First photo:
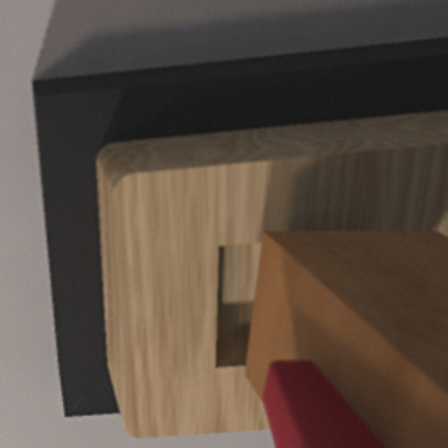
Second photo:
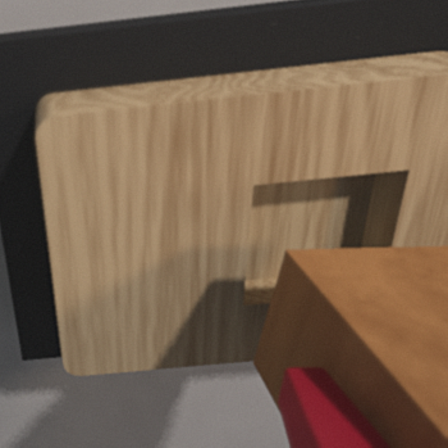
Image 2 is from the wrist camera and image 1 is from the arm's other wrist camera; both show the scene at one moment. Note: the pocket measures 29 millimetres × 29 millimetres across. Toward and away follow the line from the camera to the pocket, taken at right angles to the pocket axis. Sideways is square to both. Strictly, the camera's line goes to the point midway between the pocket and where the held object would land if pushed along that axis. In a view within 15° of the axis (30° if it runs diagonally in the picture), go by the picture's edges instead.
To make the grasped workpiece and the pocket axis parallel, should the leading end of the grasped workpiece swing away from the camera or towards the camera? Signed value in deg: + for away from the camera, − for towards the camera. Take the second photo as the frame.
3
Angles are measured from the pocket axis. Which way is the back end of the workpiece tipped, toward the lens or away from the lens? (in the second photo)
Away from the lens
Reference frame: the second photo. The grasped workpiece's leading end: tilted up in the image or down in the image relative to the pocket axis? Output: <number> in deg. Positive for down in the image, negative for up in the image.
-2
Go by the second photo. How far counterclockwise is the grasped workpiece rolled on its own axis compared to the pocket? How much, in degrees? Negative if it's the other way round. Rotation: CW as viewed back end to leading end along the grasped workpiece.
-5
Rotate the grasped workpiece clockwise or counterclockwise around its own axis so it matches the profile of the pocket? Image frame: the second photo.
Counterclockwise
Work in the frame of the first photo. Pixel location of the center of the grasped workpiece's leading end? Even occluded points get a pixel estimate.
[334, 303]
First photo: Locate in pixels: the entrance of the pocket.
[291, 303]
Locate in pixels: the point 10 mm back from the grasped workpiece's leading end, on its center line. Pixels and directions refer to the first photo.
[380, 345]
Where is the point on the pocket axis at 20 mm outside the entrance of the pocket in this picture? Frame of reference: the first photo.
[369, 392]
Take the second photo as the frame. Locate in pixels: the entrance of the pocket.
[320, 242]
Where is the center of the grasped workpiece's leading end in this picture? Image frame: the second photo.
[341, 306]
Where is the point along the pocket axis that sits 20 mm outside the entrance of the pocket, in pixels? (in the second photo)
[402, 317]
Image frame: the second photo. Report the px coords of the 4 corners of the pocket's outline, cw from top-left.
[253, 185], [409, 169], [381, 293], [243, 305]
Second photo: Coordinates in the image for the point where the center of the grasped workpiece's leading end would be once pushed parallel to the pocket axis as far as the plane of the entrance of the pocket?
[310, 273]
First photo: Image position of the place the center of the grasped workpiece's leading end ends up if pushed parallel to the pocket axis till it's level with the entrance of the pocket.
[300, 270]
